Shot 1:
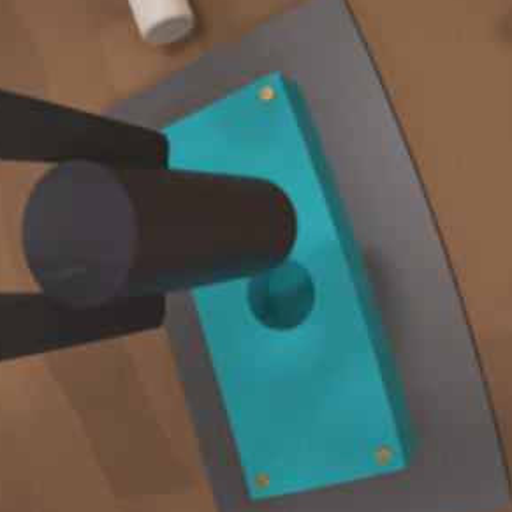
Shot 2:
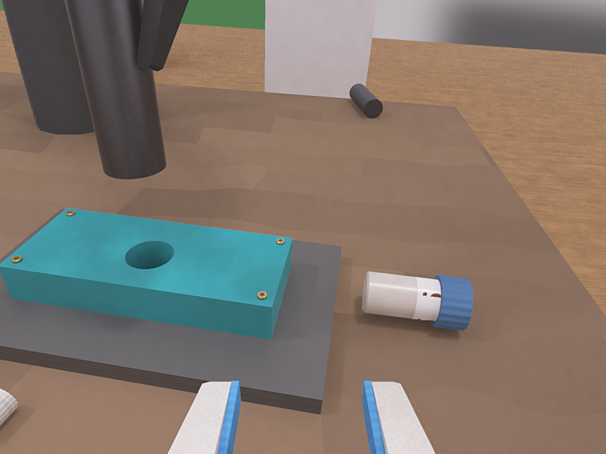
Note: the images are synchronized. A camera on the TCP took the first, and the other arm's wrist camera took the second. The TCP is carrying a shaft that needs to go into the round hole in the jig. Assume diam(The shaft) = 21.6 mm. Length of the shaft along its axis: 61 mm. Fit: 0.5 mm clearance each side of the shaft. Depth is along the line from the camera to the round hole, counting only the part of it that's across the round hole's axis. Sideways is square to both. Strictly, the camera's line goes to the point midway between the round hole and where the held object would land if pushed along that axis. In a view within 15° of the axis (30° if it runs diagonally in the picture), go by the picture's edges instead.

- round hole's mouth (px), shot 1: [280, 293]
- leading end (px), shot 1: [252, 226]
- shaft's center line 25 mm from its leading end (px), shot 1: [196, 228]
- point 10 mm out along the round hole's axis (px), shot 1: [268, 296]
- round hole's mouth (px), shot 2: [149, 254]
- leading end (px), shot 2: [135, 166]
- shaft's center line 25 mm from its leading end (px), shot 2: [122, 96]
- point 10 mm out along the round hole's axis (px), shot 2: [146, 237]
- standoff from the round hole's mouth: 58.0 mm
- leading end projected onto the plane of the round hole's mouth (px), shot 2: [156, 287]
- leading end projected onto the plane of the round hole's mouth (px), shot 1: [329, 230]
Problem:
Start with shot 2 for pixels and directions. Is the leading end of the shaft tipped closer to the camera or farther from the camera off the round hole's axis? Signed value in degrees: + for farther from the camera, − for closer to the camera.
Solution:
-2
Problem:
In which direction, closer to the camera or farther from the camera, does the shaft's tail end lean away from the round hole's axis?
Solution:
farther
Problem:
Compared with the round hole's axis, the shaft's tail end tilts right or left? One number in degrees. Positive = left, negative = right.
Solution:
0
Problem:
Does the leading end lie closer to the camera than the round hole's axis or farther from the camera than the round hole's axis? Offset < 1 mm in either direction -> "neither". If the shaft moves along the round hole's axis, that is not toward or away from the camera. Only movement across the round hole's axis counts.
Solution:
closer
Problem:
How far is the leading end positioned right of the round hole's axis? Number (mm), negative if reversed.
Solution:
0.4
